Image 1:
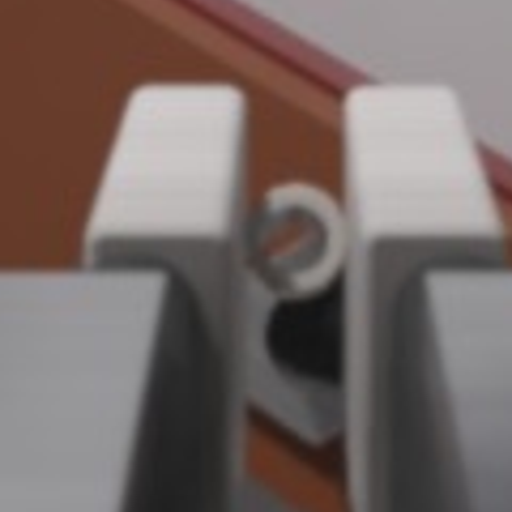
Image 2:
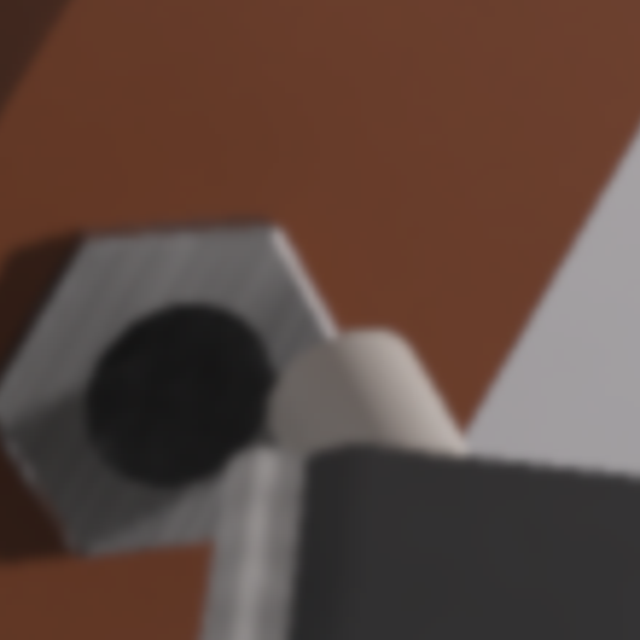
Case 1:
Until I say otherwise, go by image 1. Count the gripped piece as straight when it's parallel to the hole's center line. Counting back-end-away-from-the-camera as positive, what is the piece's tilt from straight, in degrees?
-20 degrees

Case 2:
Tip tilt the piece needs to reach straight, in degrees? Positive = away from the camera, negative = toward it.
-20°

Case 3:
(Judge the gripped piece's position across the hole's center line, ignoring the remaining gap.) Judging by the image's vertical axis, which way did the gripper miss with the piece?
Up
